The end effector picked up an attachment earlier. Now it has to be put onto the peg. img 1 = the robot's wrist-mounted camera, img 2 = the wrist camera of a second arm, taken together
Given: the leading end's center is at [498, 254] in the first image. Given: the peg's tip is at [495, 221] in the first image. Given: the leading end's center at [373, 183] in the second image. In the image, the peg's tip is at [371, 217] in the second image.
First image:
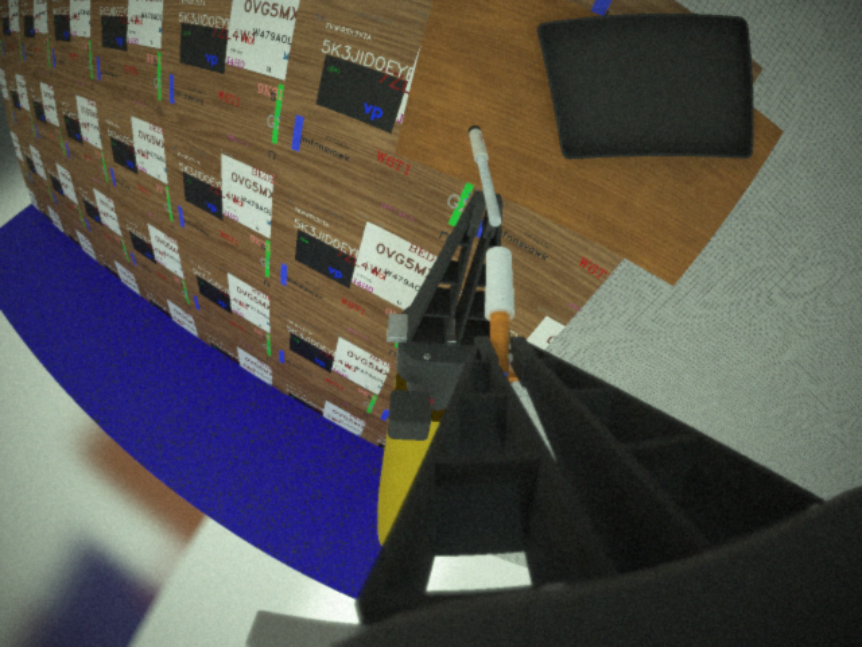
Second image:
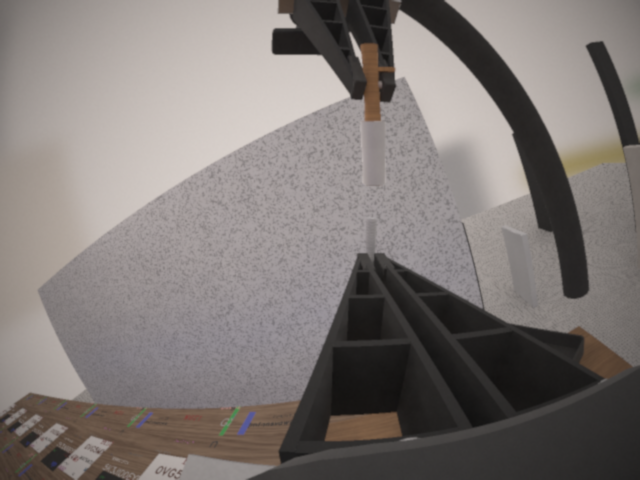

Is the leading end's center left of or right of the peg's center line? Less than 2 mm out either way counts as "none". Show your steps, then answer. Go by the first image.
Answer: Leading end at [498, 254], peg at [495, 221]
Gap along the axis ≈ 18.1 mm
Pushed straight on, it lands at [493, 228]
Its miss has a component of 3.1 px left
Scale that way ≈ 2.09 px/mm
Offset = 3.1 / 2.09 = 1.5 mm
Answer: none
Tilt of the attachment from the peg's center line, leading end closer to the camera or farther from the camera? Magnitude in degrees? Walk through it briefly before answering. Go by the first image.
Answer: Leading end at [498, 254]
50 mm back along its center line: [499, 359]
If it were straight, that would be at [515, 347]
The difference has a component of 11.6 px farther from the camera
At about 1.43 px/mm, that's 11.6 / 1.43 = 8.1 mm
Its rear end leans asin(8.1 / 50) = 9° that way, so its leading end points closer to the camera
Answer: Closer, 9°
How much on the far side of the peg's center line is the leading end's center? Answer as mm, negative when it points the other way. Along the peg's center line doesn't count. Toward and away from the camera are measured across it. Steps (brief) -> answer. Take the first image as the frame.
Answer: The first image: leading end at [498, 254], peg at [495, 221]
The second image: leading end at [373, 183], peg at [371, 217]
Let g be the gap along the axis, d the offset away from the first image's camera, and s the offset to the right in the first image
s ≈ -1.5 mm
In the first image it looks 14.3 mm out along the axis: 0.62 g + 0.78 d = 14.3
In the second image it looks 17.3 mm out along the axis: 0.99 g - 0.12 d + 0.08 s = 17.3
Solving: g = 18.1 mm, d = 4.0 mm
Answer: +4.0
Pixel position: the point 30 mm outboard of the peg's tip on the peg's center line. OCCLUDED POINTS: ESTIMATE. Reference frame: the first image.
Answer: [504, 265]
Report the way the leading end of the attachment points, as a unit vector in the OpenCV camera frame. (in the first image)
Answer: [0.08, -0.89, 0.45]
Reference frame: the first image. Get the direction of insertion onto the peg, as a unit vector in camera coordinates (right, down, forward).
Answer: [-0.01, -0.79, 0.61]
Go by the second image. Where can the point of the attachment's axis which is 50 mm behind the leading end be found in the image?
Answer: [371, 82]
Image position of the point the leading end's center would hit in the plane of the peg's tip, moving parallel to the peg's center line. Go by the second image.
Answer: [373, 219]
